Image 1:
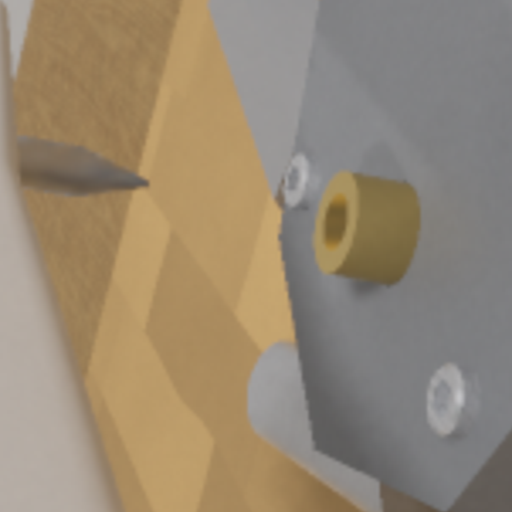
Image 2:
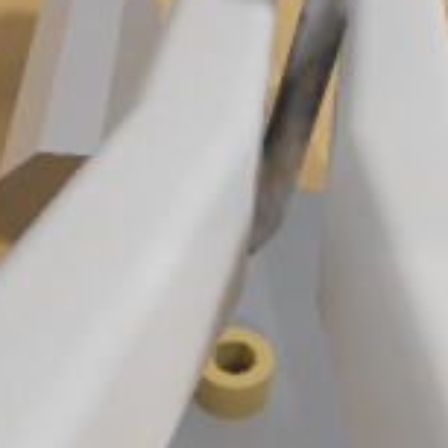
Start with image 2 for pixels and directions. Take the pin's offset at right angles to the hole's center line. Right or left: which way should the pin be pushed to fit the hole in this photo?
It should be pushed to the left.

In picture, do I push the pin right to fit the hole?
No

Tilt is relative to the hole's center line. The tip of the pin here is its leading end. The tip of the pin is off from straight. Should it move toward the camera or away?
toward

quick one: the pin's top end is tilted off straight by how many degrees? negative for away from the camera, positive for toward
+11°

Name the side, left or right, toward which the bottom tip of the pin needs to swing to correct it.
right

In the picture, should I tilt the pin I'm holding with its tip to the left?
No
